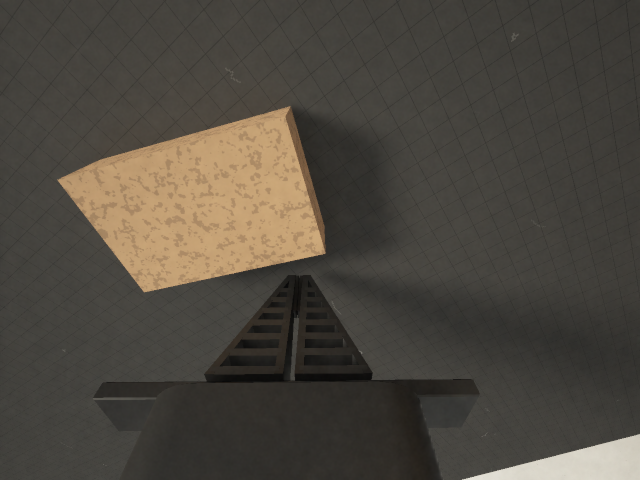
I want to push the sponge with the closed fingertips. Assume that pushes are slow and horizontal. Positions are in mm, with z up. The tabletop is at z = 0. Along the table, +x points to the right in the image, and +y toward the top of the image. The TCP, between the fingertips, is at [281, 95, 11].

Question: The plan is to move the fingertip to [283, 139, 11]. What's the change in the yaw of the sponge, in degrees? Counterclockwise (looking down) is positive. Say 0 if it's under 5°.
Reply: 24

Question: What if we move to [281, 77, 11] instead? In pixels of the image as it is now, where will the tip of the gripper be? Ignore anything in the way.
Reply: [300, 302]
